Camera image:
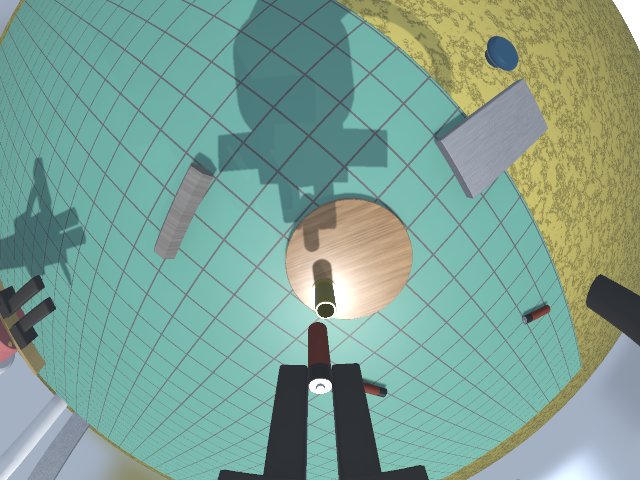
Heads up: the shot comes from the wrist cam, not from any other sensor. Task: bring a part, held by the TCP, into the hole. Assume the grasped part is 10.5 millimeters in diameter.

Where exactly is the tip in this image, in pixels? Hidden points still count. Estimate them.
(317, 329)
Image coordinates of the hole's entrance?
(325, 310)
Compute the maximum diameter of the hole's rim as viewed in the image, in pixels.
17 px
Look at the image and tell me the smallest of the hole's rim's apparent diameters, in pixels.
15 px
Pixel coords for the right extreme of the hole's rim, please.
(334, 310)
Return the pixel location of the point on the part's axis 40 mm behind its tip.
(320, 379)
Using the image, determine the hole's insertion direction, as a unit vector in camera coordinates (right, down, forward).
[-0.02, -0.27, 0.96]
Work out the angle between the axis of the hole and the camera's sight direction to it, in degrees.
32°
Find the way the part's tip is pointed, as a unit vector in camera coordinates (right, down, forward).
[-0.03, -0.24, 0.97]
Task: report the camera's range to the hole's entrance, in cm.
16.6 cm
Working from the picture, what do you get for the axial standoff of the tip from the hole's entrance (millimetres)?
25.0 mm
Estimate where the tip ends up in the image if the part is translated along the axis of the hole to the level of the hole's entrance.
(317, 306)
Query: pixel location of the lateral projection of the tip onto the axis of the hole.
(327, 333)
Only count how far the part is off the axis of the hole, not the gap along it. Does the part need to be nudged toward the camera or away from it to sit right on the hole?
Away from it
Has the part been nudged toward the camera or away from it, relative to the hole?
Toward it
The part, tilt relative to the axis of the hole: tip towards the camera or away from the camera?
Away
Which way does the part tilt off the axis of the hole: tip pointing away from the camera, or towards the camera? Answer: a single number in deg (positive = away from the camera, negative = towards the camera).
2
